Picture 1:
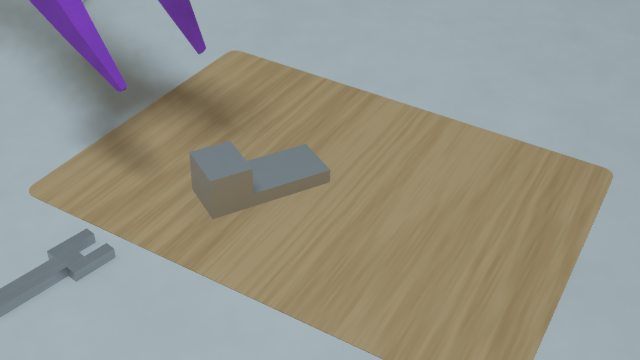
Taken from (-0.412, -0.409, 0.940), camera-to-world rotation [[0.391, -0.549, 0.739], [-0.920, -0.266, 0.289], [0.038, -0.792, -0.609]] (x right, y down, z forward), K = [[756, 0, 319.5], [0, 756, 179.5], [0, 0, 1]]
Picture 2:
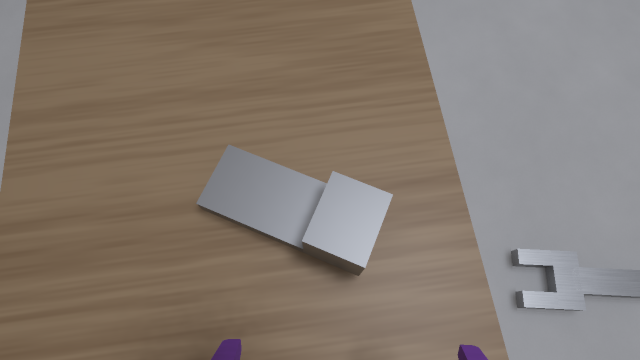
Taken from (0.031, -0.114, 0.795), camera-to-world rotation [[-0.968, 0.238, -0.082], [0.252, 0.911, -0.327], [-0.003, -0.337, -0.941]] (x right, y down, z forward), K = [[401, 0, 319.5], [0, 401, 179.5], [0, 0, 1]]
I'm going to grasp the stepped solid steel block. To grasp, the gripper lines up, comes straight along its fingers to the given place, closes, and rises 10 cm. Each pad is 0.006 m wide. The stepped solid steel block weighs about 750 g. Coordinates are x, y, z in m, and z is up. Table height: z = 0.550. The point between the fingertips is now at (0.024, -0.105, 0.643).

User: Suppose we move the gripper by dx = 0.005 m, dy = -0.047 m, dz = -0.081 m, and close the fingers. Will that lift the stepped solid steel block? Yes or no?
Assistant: No

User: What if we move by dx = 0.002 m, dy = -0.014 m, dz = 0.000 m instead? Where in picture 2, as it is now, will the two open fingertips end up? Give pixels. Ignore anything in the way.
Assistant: (228, 304) and (439, 309)

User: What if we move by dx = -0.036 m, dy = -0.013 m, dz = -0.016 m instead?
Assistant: (329, 285) and (517, 289)

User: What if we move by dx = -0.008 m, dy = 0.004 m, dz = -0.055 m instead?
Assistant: (280, 342) and (440, 347)
